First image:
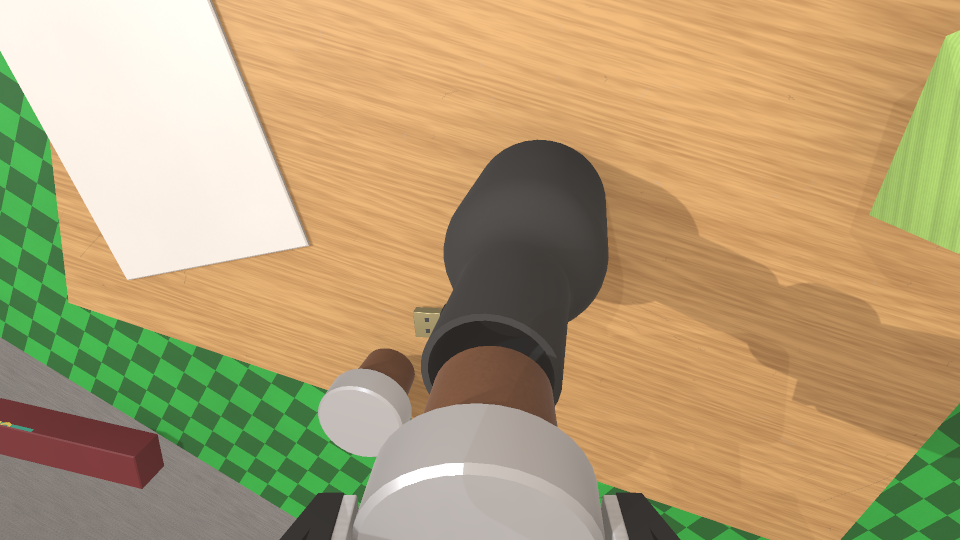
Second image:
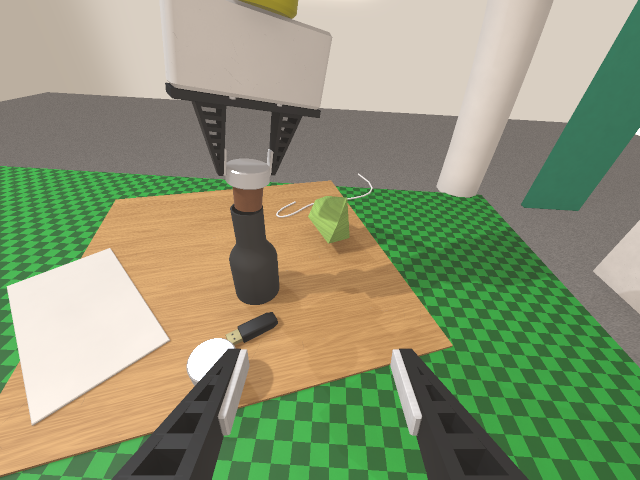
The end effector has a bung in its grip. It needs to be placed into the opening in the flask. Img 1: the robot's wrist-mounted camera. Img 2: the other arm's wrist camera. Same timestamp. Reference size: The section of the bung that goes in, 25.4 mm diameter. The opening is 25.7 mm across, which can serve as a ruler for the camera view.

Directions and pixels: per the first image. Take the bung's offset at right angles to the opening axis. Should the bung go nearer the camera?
Yes

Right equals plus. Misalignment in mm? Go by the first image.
1.5 mm

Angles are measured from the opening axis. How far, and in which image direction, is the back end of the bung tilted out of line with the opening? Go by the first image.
6° to the right
